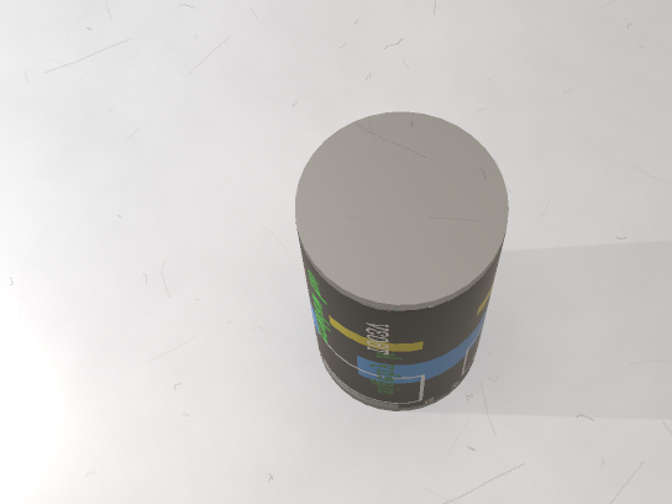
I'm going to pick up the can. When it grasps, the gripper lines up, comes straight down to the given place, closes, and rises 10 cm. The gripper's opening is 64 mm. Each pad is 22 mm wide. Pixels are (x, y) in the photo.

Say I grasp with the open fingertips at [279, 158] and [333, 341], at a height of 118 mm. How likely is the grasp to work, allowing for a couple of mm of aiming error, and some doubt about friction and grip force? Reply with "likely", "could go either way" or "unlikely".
unlikely
